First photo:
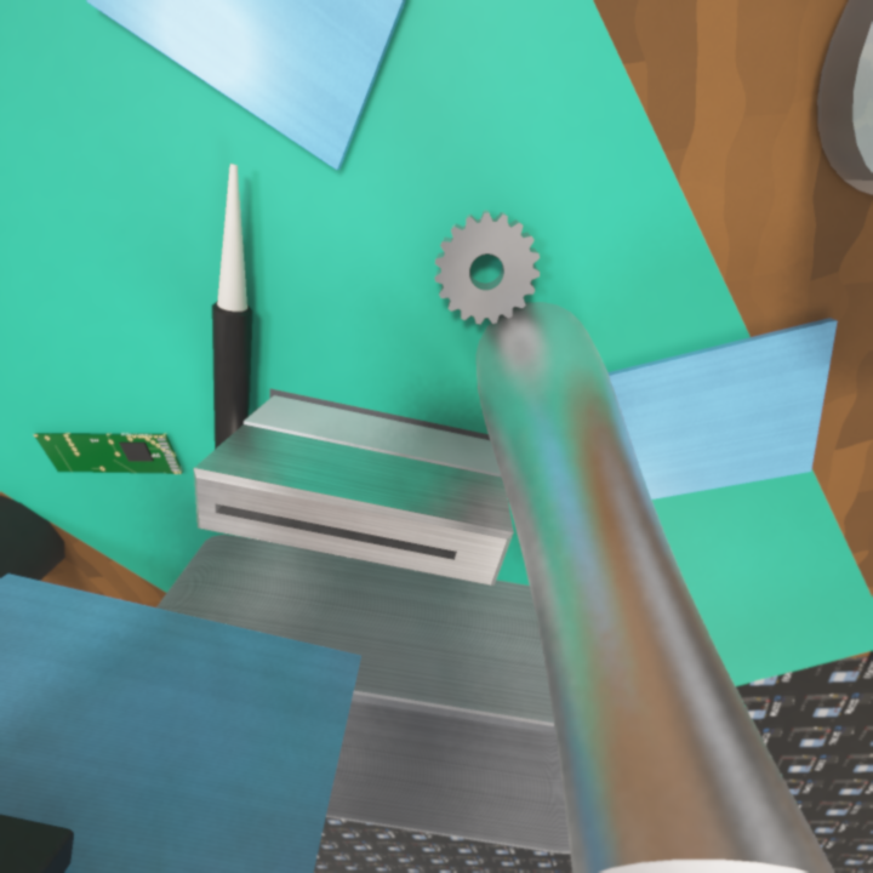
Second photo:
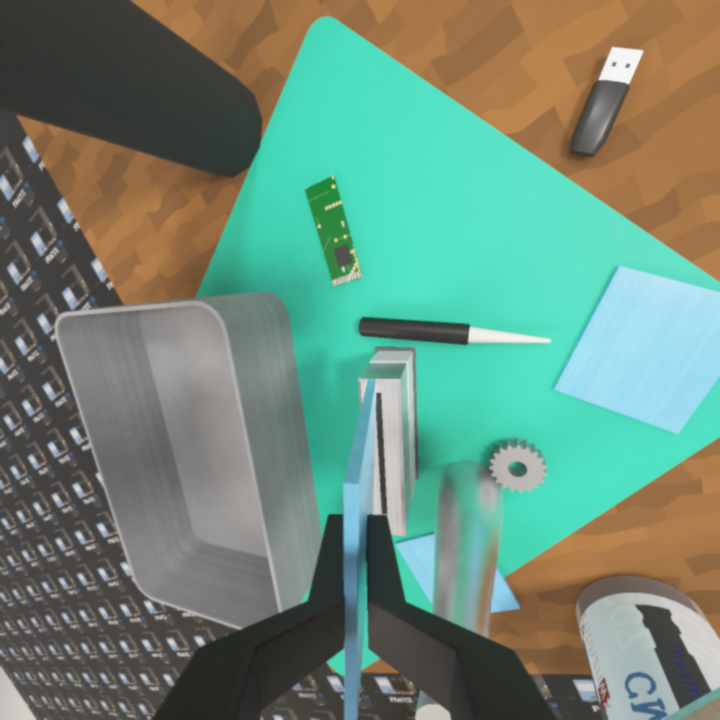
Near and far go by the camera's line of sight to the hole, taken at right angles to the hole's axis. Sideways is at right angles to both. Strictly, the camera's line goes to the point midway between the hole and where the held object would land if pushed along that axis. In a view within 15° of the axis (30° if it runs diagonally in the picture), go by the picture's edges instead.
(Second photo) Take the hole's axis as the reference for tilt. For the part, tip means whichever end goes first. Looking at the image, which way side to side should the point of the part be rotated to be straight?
Right
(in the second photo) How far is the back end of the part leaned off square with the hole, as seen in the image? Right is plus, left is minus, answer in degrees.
8°
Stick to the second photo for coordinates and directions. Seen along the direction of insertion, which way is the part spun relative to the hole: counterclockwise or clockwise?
It's spun clockwise.
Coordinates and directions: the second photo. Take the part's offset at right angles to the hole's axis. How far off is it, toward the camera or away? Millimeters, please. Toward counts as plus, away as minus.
+19.4 mm
